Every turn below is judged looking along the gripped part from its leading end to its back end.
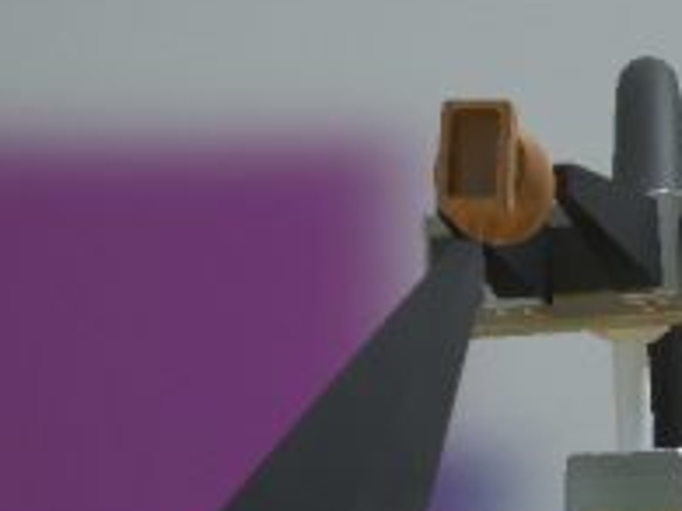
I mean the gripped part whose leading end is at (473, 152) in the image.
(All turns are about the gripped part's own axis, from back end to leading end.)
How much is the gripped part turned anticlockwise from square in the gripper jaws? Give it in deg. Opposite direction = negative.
-5
